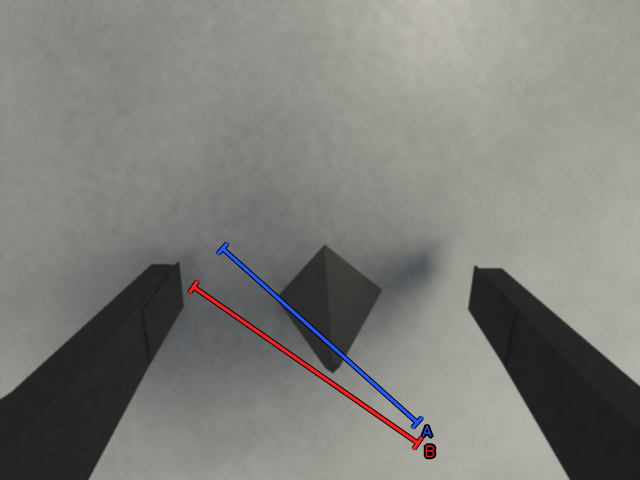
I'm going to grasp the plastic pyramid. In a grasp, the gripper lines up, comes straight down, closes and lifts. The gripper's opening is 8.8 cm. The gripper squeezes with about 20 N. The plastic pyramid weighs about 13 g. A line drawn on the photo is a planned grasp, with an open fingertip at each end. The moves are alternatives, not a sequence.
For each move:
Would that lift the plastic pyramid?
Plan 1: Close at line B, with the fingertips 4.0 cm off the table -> Yes
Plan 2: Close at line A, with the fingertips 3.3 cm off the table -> Yes
